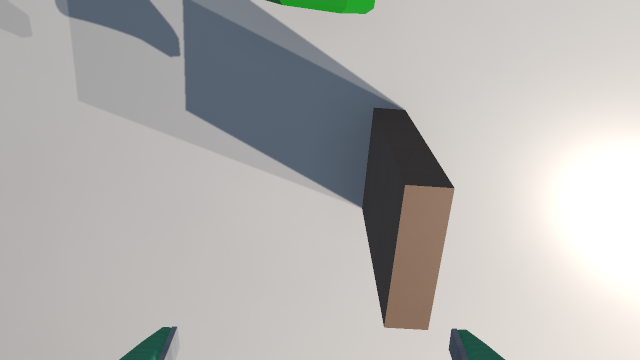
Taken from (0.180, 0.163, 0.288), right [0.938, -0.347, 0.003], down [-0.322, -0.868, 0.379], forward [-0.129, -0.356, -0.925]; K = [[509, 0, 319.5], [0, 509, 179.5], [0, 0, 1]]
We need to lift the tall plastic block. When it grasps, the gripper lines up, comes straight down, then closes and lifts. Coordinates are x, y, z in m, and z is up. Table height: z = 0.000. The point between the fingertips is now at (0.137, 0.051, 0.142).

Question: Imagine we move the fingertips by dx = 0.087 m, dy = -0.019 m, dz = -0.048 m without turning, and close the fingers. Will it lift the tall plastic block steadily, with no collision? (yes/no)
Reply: no
